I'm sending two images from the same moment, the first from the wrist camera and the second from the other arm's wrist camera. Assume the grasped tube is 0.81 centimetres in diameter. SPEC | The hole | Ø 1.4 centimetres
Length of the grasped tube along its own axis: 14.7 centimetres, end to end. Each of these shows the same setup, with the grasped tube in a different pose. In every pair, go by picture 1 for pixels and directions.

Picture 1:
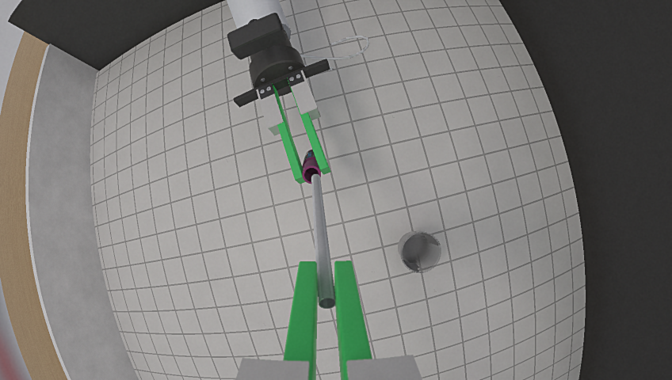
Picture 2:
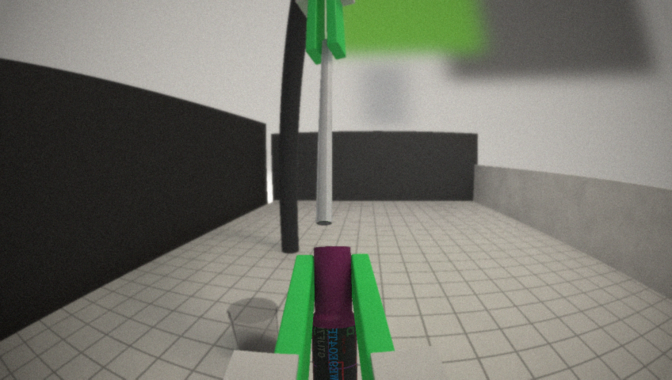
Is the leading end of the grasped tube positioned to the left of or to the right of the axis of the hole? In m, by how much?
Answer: right, 0.004 m
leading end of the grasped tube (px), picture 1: [315, 178]

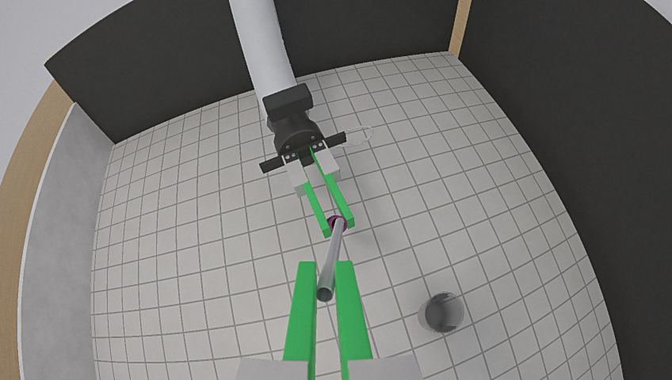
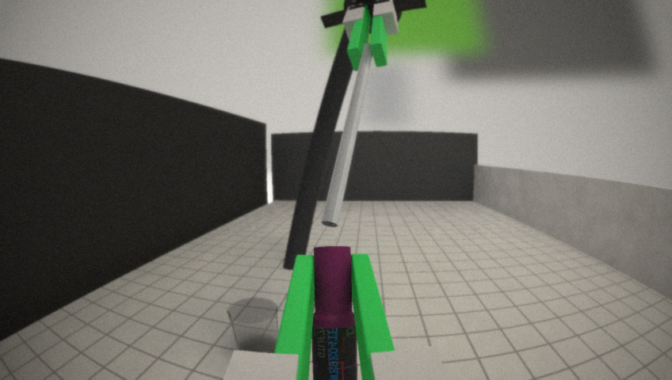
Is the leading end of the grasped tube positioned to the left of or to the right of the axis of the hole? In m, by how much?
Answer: 0.000 m
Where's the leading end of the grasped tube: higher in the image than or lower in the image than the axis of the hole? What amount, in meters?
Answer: higher, 0.003 m
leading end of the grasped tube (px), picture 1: [339, 221]

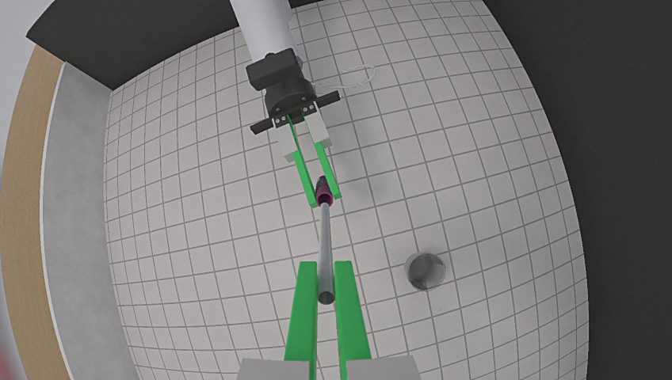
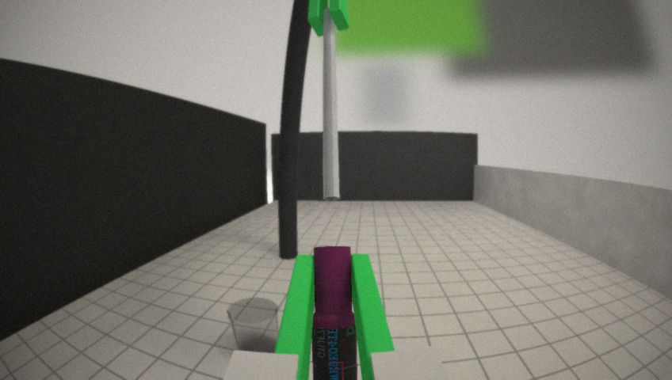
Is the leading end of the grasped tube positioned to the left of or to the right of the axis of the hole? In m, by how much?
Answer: 0.000 m
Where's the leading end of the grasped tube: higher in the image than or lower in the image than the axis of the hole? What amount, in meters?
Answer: 0.000 m
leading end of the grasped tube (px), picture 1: [324, 206]
